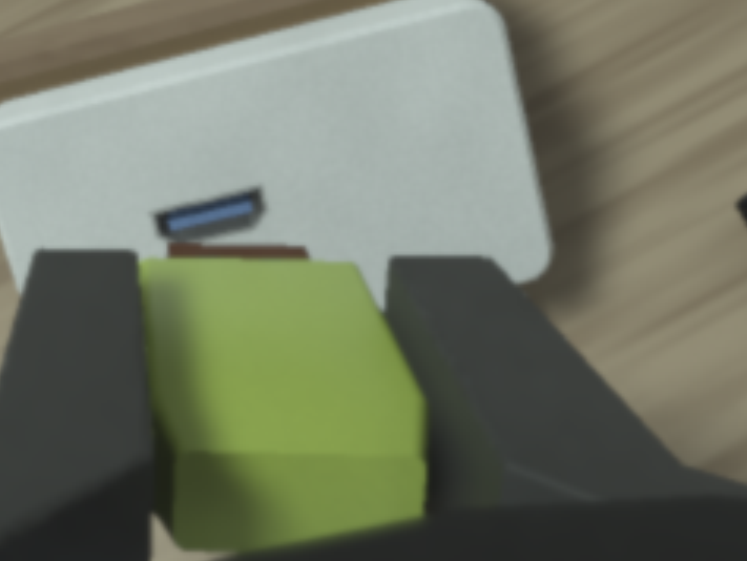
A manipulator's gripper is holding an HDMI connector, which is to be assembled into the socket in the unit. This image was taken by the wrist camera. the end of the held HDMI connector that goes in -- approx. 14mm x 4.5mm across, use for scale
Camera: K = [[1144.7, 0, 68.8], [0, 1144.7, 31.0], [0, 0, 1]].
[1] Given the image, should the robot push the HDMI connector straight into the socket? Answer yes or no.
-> No. Tilt the HDMI connector's back end 3° left, pivoting on its tip. Twist it 17° counterclockwise, as seen from its back end. Shift the HDMI connector 2.1 mm left and 9.1 mm away from the camera. Then push it straight in.
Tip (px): (234, 263)
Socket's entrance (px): (210, 218)
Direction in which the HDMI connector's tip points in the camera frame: [0.03, -0.23, 0.97]
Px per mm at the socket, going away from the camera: 7.0
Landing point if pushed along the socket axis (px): (219, 152)
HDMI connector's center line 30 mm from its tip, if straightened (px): (257, 427)
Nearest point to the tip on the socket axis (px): (223, 346)
